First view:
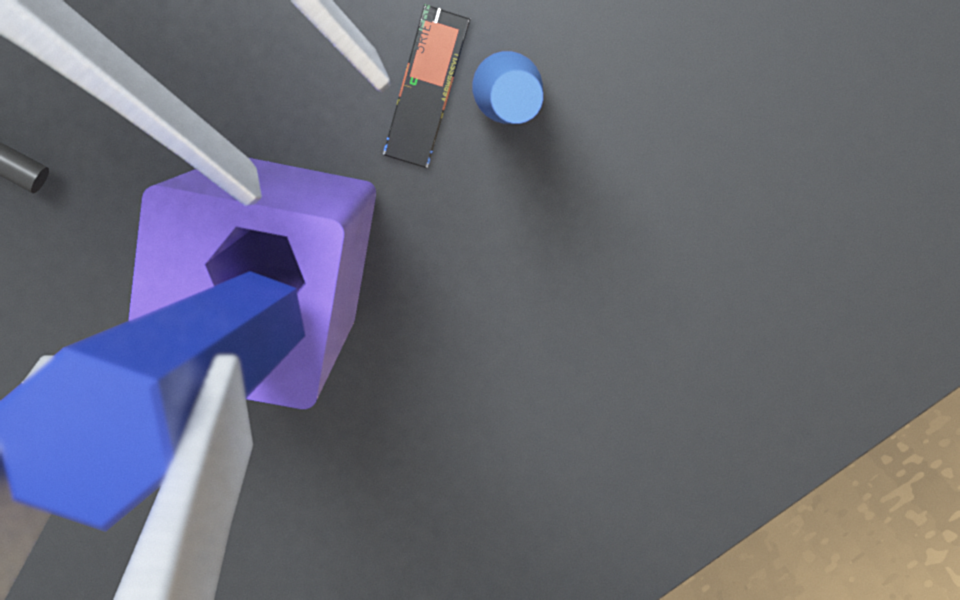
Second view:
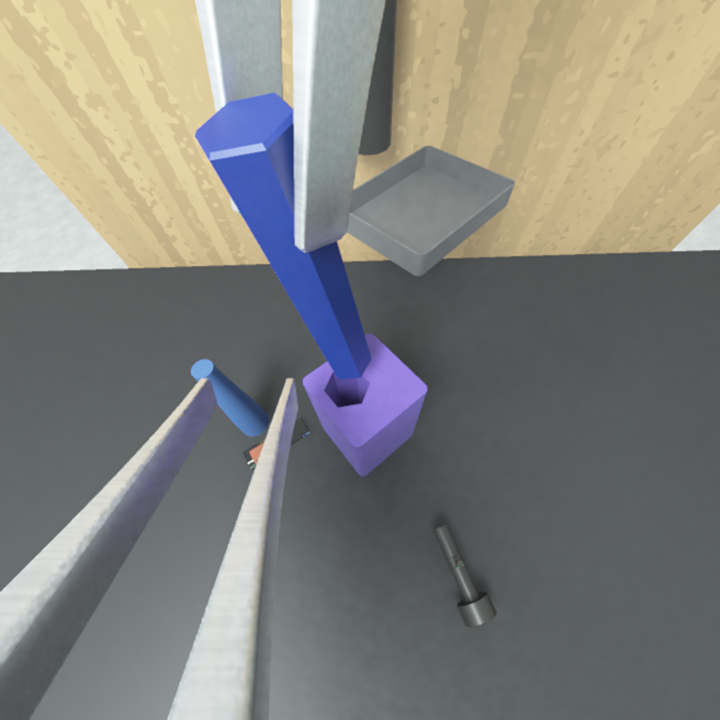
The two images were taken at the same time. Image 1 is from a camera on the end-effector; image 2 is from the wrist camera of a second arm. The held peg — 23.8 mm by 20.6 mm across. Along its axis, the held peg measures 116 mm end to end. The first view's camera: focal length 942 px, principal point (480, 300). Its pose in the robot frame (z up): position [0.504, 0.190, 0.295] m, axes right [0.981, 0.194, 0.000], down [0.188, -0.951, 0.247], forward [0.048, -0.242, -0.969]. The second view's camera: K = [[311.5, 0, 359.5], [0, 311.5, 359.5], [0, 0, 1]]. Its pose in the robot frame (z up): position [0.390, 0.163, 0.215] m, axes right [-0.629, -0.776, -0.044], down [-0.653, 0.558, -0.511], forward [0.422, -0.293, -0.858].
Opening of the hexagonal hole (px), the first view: (255, 274)
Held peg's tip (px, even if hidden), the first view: (260, 318)
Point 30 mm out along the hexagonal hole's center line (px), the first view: (224, 303)
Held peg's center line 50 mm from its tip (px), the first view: (210, 353)
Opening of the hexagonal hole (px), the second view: (347, 386)
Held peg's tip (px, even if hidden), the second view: (350, 361)
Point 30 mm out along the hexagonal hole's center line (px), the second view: (342, 359)
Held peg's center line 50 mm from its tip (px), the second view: (325, 306)
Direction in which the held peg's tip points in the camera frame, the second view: [0.16, 0.44, 0.88]
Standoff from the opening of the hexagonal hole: 13.1 mm
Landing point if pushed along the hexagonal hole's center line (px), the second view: (351, 373)
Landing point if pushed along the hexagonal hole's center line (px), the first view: (271, 305)

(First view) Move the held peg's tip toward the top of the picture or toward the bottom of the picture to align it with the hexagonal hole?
Up

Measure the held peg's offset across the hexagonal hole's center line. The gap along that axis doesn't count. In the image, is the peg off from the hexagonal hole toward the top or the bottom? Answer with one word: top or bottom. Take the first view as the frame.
bottom

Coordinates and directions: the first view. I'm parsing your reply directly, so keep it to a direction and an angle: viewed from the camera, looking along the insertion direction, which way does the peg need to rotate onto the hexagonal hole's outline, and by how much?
counterclockwise 9°

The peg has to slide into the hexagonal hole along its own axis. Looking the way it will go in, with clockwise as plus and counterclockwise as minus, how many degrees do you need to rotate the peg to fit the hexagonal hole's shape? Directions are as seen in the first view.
-9°

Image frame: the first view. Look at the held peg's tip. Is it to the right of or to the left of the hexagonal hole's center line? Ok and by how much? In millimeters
Right, 3.7 mm

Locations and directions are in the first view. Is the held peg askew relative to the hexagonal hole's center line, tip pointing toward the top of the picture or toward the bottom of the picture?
Down

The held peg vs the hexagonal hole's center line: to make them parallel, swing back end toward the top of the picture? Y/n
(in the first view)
No

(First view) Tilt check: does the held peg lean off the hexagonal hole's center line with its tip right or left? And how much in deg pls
Left, 2 deg
